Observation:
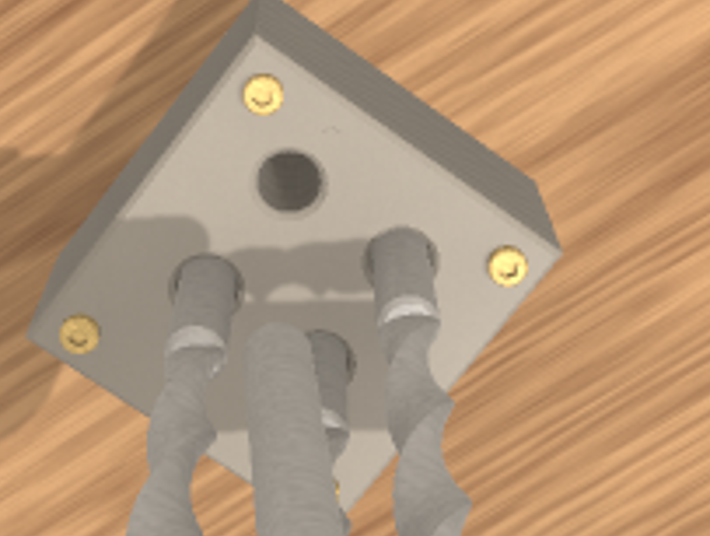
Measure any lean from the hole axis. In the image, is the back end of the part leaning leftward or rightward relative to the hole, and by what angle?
Rightward, 5°

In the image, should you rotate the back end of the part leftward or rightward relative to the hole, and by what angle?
Leftward, 5°

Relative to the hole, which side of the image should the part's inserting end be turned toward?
Right

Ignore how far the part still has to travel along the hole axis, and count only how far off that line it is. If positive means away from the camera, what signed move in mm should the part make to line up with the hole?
-7 mm

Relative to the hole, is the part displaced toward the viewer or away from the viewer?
Away from the viewer
